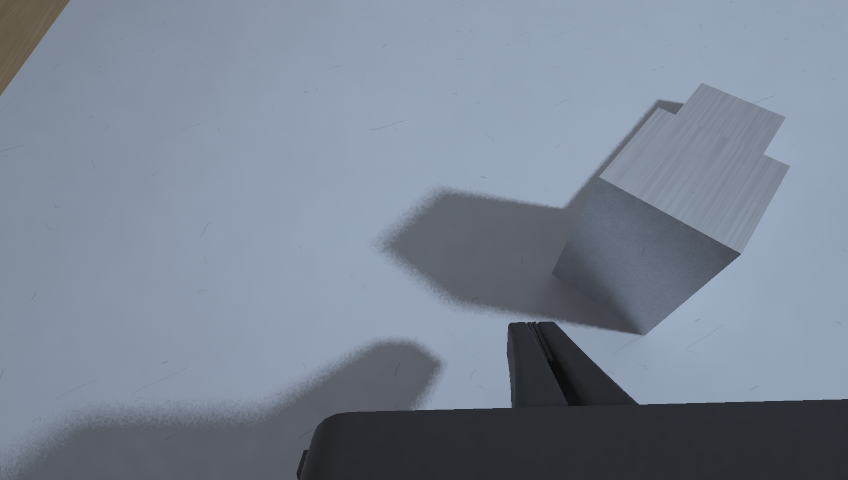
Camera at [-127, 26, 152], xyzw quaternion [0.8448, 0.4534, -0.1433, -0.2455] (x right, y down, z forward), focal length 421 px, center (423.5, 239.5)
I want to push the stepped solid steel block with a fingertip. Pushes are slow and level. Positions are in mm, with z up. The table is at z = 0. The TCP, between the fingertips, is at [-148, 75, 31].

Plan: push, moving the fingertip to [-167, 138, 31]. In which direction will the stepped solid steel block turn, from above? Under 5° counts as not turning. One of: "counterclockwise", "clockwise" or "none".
clockwise

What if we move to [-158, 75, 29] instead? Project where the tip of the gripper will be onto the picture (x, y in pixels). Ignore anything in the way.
[507, 312]

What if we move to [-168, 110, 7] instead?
[552, 268]
